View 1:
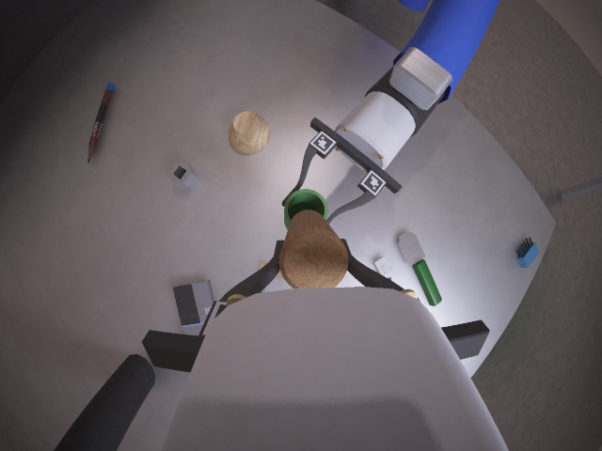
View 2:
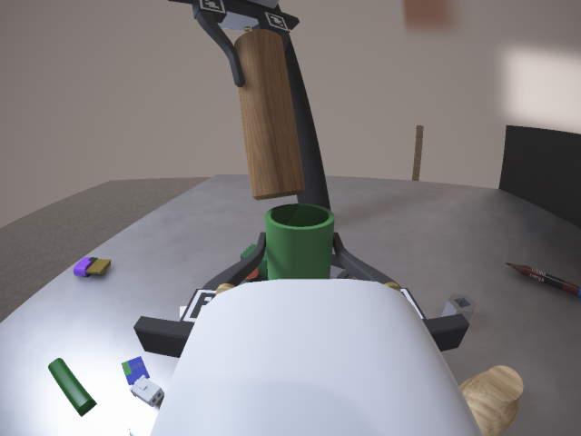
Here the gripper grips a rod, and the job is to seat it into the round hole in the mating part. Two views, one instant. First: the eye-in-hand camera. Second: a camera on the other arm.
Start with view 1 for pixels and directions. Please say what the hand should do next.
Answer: Tilt the rod's back end 3.9 degrees right and 17.5 degrees up in the image, pivoting on its tip. Shift the rod 0.09 cm left and 1.41 cm up in the image. Then guide it straight in.
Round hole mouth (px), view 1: (306, 210)
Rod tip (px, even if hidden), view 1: (308, 228)
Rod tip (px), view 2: (279, 196)
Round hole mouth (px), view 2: (299, 214)
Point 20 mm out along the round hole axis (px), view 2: (300, 171)
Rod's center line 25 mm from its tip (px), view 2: (272, 146)
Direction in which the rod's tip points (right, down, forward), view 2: [0.14, 0.98, 0.10]
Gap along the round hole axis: 0.52 cm
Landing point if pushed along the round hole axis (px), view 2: (279, 207)
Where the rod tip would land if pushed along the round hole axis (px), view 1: (307, 229)

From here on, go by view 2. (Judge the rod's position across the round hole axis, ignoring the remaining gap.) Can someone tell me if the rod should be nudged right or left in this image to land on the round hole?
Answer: It should be nudged right.

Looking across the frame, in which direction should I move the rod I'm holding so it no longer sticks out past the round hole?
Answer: To the right.

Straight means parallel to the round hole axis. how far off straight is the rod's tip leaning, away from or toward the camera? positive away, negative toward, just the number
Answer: -16.2°

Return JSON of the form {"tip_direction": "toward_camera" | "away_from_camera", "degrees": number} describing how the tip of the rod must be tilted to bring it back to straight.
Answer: {"tip_direction": "away_from_camera", "degrees": 16.2}
